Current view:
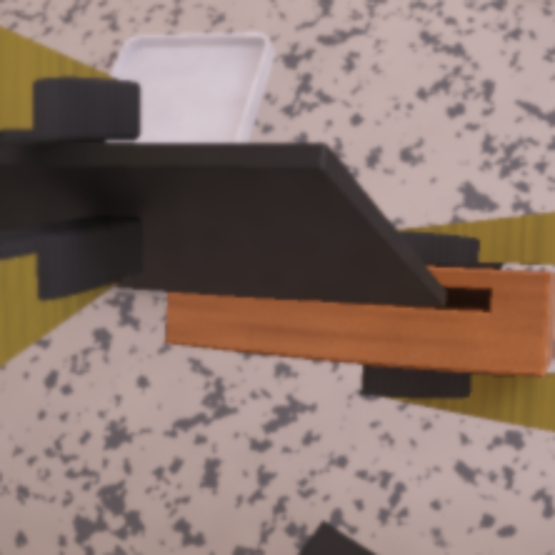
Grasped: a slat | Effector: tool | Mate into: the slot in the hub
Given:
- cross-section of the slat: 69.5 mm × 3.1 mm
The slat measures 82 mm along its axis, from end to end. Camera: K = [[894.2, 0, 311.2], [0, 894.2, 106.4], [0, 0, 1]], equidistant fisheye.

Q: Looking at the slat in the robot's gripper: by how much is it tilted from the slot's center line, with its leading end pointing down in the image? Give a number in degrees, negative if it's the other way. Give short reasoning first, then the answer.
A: Leading end at (272, 291)
50 mm back along its center line: (161, 225)
If it were straight, that would be at (155, 291)
The difference has a component of 65.6 px up in the image
At about 6.71 px/mm, that's 65.6 / 6.71 = 9.8 mm
Its rear end leans asin(9.8 / 50) = 11° that way, so its leading end points down in the image
So: 11
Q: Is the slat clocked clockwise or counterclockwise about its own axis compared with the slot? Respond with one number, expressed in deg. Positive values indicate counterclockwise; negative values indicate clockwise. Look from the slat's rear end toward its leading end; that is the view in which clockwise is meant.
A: 1
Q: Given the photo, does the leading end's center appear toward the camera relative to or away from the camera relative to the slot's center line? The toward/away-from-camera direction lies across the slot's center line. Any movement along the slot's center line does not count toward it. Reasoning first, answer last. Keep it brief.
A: Leading end at (272, 291), slot at (333, 291)
Gap along the axis ≈ 28.9 mm
Pushed straight in, it lands at (316, 291)
Its miss has a component of 17.2 px away from the camera
Scale that way ≈ 4.18 px/mm
Offset = 17.2 / 4.18 = 4.1 mm
So: Away
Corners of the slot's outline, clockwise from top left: (192, 269), (490, 289), (489, 312), (191, 290)
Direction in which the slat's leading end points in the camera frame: [0.29, 0.38, 0.88]
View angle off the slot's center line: 16 degrees
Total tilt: 11 degrees
